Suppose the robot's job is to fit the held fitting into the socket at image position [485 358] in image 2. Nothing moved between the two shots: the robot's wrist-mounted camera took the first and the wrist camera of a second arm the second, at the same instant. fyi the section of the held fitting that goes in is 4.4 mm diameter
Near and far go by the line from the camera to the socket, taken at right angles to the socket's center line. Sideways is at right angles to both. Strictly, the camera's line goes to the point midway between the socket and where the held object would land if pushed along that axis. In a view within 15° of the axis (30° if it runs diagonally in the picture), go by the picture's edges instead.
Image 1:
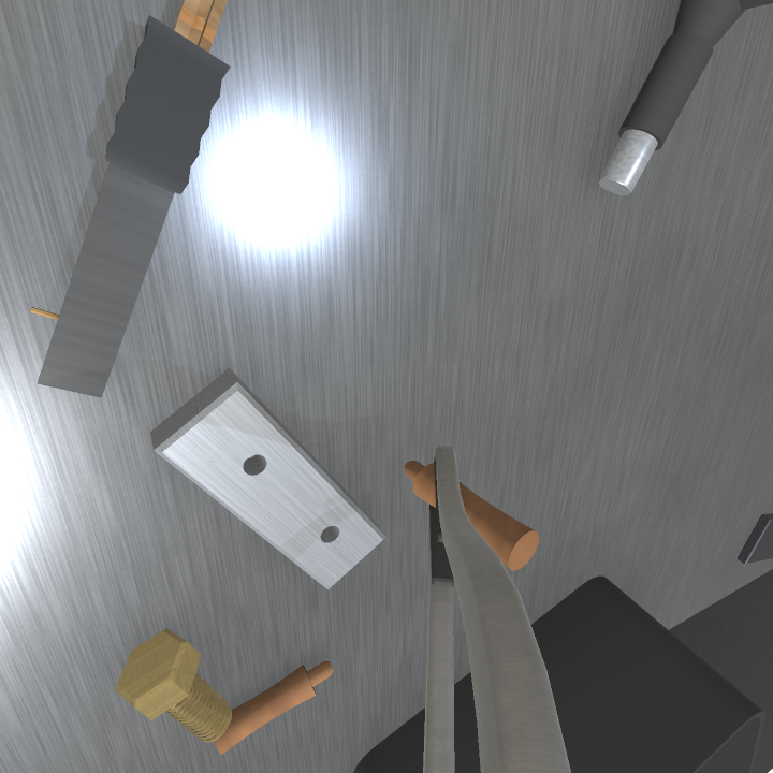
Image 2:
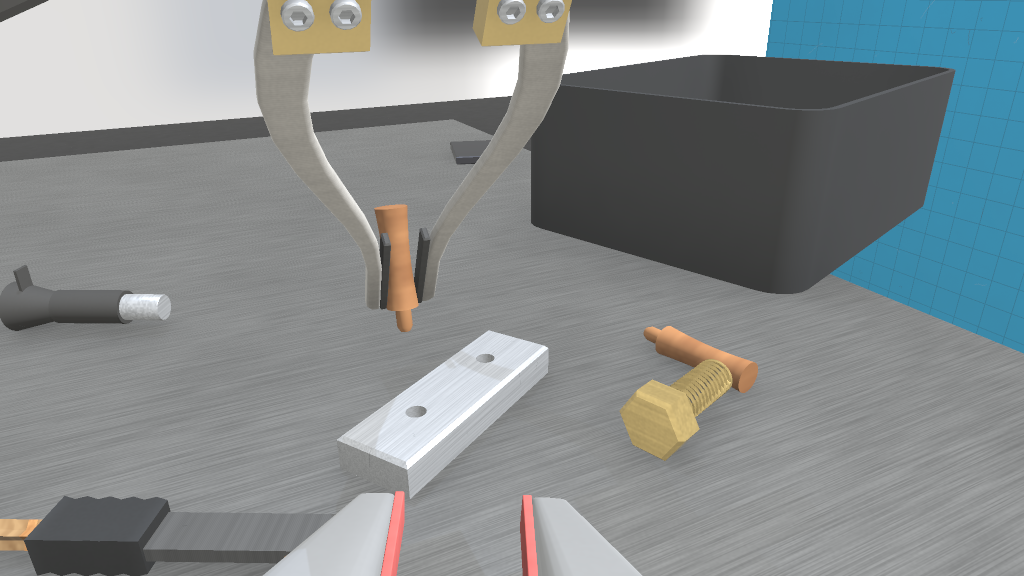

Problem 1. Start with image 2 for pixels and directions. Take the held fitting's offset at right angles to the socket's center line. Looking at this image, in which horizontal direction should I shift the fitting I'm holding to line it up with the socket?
To the right.
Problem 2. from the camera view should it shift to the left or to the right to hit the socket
to the right
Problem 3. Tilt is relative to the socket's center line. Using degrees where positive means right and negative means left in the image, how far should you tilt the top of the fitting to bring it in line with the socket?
3°
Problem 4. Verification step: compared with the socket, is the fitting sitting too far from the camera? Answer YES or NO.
YES
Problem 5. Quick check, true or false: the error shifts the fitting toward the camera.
False
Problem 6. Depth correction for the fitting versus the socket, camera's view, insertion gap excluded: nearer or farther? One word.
nearer
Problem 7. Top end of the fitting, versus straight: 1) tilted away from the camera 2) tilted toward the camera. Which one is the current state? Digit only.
1
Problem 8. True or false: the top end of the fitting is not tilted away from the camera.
False
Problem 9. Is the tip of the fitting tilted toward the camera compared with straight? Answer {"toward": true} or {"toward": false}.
{"toward": true}
